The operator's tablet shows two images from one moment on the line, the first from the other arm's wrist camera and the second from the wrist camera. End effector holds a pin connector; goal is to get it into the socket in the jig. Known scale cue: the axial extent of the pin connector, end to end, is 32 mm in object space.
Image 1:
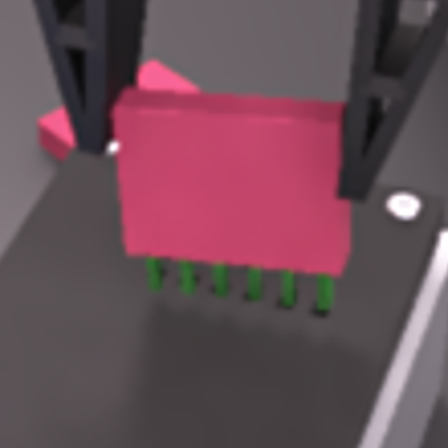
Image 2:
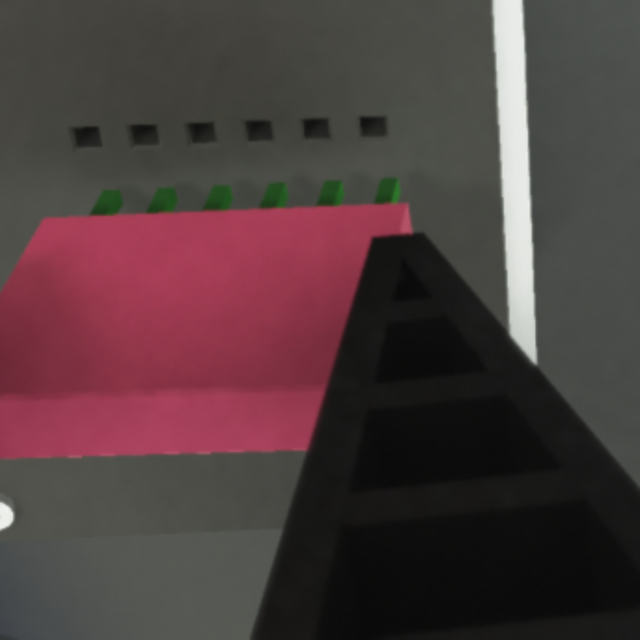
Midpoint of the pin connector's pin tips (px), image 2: [250, 191]
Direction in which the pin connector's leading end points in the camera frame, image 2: [0.05, -0.51, 0.86]
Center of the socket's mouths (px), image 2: [230, 133]
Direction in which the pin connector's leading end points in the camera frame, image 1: [0.11, 0.81, 0.58]
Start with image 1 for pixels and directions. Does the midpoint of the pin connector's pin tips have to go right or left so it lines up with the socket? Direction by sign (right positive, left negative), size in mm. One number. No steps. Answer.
0
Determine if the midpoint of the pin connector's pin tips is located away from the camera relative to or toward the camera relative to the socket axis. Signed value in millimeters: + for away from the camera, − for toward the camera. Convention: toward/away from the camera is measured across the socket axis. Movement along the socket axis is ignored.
-5
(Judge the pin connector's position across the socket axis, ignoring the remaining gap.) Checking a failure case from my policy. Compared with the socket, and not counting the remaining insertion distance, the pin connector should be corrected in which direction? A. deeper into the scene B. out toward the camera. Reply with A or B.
A
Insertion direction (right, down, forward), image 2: [-0.05, -0.59, 0.80]
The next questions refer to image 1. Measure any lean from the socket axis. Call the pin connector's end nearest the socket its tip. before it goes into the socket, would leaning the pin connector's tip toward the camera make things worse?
yes
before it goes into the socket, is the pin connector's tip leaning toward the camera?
yes
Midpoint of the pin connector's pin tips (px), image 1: [239, 296]
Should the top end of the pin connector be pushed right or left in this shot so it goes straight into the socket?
Right.
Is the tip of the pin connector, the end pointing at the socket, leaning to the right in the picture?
Yes
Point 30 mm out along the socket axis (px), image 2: [182, 368]
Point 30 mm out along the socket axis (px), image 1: [241, 129]
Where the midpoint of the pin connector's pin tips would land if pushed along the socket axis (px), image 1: [238, 311]
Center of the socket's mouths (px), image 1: [237, 290]
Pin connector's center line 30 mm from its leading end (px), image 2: [162, 407]
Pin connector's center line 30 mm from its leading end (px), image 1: [229, 117]
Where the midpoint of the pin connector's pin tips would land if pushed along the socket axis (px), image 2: [254, 171]
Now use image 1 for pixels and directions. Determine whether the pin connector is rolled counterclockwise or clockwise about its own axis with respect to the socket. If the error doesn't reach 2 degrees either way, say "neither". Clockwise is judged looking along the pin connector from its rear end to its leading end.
Counterclockwise
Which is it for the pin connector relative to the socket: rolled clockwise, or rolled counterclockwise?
Counterclockwise
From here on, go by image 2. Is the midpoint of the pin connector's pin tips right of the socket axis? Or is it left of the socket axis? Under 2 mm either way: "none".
Right
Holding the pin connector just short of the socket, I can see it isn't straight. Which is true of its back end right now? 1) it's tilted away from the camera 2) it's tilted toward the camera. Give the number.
2
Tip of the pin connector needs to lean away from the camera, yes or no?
No
